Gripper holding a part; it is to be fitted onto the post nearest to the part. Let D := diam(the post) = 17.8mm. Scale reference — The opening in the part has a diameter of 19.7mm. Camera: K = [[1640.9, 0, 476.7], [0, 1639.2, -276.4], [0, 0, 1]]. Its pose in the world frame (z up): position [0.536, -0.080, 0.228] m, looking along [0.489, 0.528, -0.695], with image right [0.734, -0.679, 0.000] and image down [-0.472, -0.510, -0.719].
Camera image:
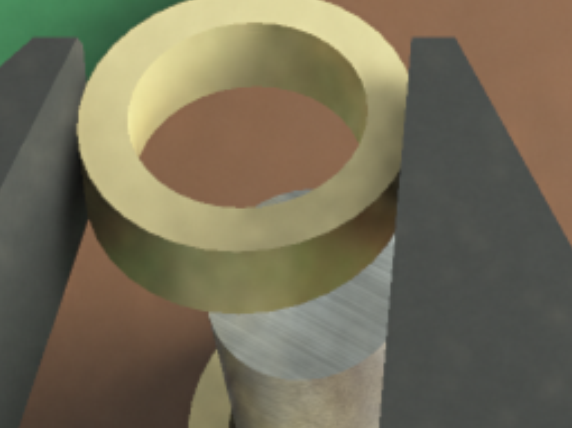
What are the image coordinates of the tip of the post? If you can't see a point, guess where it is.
(307, 280)

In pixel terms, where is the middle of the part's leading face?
(250, 174)

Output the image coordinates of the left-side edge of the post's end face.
(206, 302)

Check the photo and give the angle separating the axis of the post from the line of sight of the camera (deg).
28

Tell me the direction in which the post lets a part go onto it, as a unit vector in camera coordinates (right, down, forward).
[0.00, 0.72, 0.69]

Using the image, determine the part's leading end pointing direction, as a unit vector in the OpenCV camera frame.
[-0.07, 0.81, 0.59]

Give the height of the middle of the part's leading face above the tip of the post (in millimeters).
8.9

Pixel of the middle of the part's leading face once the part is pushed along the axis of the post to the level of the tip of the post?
(260, 227)

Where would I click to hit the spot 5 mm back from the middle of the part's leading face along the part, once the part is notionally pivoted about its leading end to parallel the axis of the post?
(244, 142)

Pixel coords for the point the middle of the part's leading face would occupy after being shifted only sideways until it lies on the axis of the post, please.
(300, 228)

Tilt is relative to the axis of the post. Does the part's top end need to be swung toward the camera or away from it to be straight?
The top end needs to be swung toward the camera.

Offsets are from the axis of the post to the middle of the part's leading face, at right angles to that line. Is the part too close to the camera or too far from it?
Too far

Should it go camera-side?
Yes.

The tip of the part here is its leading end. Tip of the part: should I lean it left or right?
Right.

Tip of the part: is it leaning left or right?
Left.

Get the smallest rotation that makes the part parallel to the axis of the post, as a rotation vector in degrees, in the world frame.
[3, -8, 0]

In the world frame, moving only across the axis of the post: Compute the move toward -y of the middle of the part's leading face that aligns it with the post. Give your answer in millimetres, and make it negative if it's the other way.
6.9

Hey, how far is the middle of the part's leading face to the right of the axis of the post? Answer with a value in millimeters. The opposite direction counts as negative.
-3.4

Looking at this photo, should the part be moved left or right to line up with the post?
It should be moved right.

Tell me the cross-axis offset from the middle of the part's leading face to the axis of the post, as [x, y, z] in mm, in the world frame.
[0.0, -6.9, 0.0]
